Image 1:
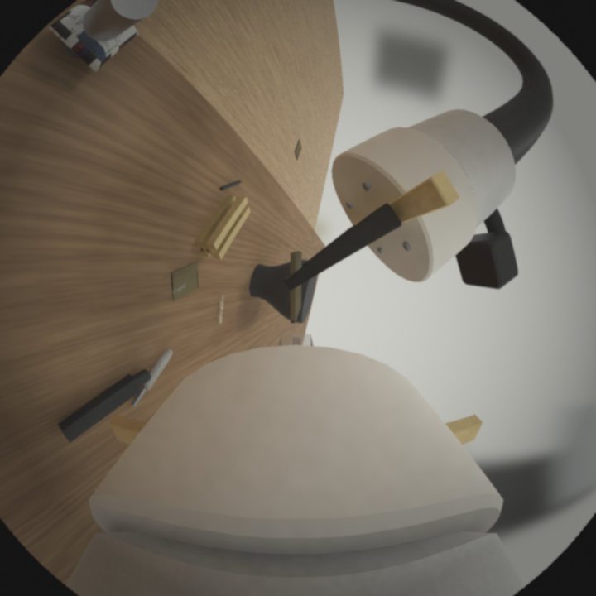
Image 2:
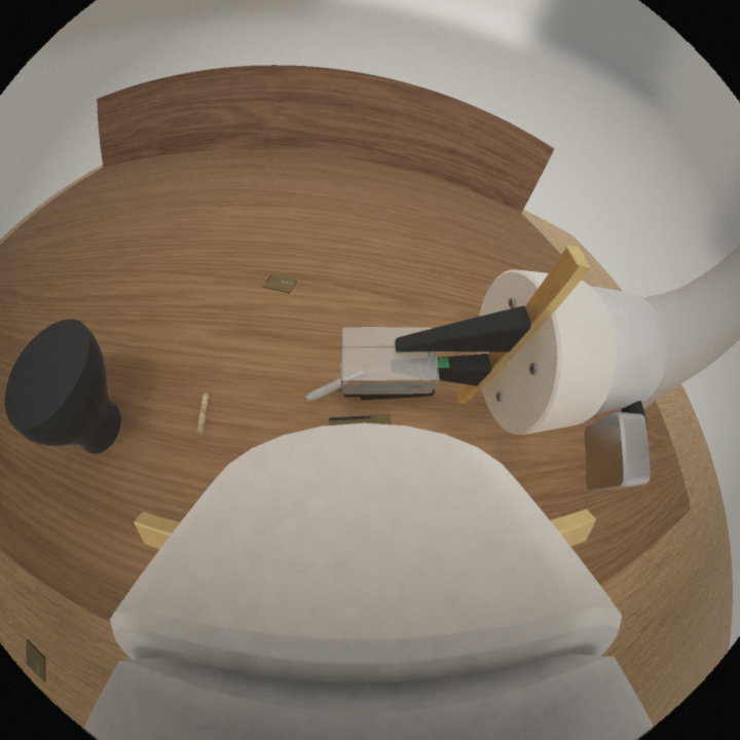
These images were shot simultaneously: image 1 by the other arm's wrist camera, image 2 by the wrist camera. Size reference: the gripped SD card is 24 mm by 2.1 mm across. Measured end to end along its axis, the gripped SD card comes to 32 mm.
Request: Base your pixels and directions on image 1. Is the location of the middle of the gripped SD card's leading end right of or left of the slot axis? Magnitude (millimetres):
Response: 0.1 mm right
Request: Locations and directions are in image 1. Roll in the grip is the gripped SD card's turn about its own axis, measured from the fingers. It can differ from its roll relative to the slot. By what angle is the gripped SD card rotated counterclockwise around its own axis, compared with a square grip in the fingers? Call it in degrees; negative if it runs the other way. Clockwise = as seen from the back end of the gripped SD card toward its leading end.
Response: -8
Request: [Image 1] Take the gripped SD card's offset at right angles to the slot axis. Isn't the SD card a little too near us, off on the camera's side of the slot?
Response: No
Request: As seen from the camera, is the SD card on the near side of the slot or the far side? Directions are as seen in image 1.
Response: far
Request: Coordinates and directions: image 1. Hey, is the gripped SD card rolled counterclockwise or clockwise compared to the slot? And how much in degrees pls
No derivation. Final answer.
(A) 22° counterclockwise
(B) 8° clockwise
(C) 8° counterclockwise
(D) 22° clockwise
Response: B
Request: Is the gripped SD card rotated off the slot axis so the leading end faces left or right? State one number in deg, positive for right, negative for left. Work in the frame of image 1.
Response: 0
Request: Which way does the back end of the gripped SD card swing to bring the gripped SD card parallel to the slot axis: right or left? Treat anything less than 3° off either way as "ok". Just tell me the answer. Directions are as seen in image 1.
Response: ok
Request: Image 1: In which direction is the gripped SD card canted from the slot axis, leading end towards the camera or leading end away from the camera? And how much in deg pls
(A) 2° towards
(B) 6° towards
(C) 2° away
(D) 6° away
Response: D
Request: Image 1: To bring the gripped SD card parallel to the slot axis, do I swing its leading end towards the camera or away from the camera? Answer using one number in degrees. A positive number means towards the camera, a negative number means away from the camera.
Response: 6
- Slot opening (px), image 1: [295, 345]
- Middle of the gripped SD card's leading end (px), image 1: [296, 315]
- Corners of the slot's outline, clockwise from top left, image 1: [291, 337], [300, 337], [301, 356], [290, 356]
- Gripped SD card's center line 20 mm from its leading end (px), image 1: [296, 276]
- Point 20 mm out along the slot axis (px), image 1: [295, 303]
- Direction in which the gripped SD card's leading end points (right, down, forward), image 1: [0.00, 0.97, 0.23]
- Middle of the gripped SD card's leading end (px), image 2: [359, 416]
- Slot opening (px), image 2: [389, 387]
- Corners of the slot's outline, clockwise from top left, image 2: [356, 385], [422, 385], [420, 389], [356, 389]
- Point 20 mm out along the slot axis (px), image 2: [390, 436]
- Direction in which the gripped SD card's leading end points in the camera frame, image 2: [-0.10, -0.91, 0.41]
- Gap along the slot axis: 12.0 mm
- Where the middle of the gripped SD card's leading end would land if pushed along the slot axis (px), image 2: [359, 387]
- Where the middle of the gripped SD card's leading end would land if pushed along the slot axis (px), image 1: [296, 338]
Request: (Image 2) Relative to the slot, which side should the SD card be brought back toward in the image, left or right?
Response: Right
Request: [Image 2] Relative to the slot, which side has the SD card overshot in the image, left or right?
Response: Left
